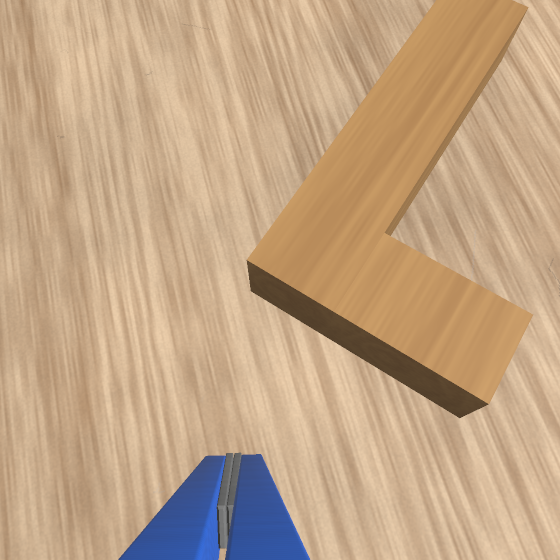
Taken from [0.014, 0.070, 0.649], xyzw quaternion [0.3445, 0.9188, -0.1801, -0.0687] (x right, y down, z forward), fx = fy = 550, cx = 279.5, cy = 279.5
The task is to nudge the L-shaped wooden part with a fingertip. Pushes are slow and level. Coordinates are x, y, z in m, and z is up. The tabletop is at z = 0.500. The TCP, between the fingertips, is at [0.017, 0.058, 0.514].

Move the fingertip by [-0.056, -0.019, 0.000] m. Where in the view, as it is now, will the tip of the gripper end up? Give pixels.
[350, 269]

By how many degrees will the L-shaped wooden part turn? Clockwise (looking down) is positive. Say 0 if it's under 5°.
0
